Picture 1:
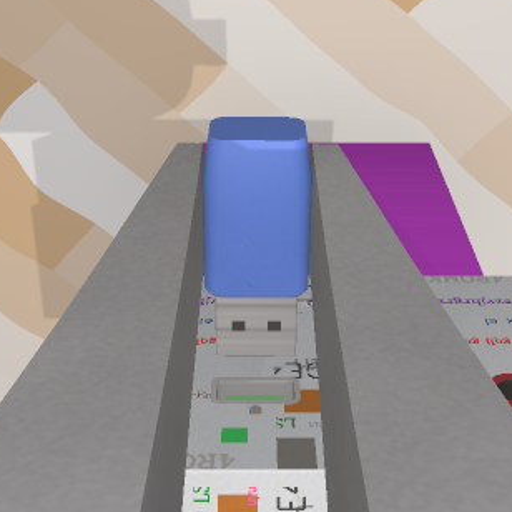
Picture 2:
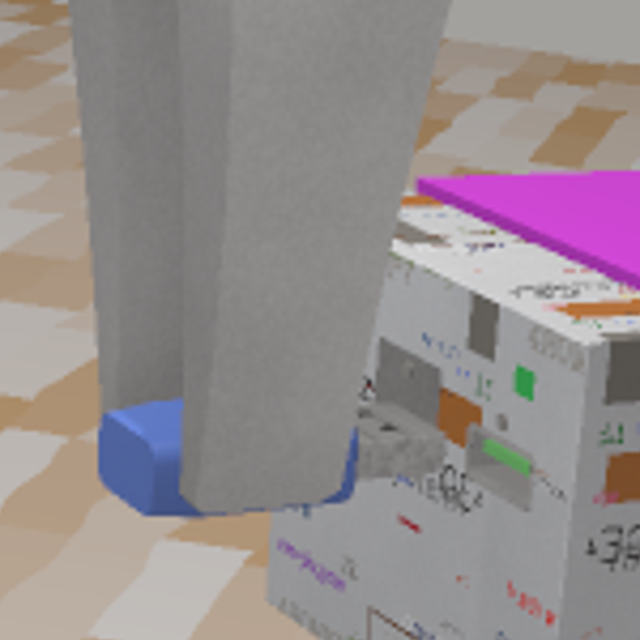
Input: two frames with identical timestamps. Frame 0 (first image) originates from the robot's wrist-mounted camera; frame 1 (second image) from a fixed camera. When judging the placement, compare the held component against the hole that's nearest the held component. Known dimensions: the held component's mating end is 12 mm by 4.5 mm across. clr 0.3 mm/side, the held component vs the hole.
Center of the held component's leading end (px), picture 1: (256, 348)
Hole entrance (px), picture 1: (255, 390)
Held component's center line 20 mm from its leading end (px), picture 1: (256, 233)
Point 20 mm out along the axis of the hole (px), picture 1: (256, 284)
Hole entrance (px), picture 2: (499, 466)
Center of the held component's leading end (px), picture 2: (418, 436)
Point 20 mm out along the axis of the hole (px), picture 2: (349, 482)
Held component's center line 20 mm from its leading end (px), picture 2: (260, 451)
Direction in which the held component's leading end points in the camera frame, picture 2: [0.82, -0.16, 0.54]
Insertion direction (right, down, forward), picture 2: [0.82, -0.16, 0.54]
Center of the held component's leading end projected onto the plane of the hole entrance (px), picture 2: (503, 428)
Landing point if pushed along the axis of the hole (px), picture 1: (255, 408)
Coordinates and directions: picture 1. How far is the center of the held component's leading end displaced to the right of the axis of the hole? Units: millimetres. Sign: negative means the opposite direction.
0.0
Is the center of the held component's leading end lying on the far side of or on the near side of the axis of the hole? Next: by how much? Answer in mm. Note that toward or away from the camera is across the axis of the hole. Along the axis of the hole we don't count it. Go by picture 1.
4.6 mm to the near side
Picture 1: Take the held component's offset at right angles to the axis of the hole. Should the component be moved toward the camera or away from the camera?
away from the camera
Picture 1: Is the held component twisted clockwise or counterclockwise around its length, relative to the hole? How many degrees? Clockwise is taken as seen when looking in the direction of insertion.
1° clockwise
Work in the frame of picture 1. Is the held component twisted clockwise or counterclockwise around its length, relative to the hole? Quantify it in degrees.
1° clockwise
